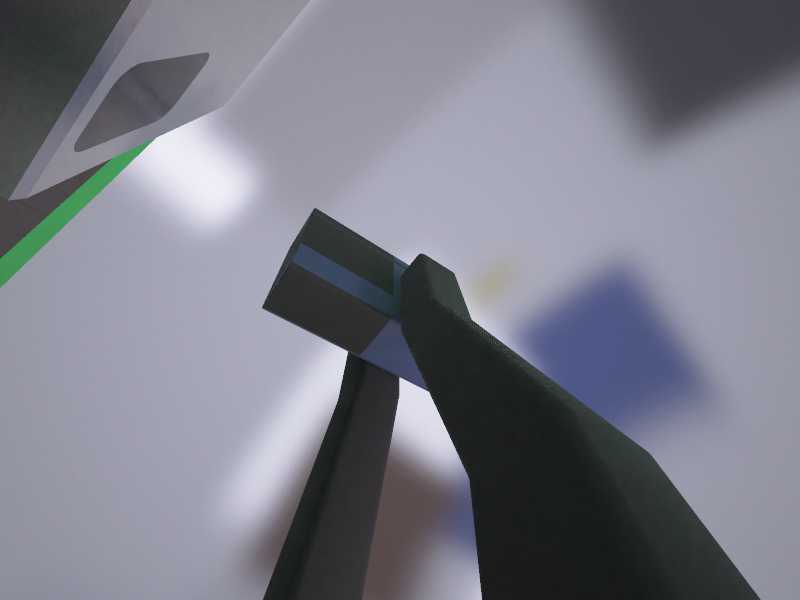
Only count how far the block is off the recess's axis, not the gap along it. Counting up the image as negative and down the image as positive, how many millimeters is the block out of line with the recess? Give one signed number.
+4.6 mm
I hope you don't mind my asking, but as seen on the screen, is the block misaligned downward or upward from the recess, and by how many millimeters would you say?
Downward, 4.6 mm
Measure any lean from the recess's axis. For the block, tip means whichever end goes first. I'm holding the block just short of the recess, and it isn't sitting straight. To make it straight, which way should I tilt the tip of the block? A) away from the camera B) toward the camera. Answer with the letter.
B
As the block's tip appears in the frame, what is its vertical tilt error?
Tip tilted down
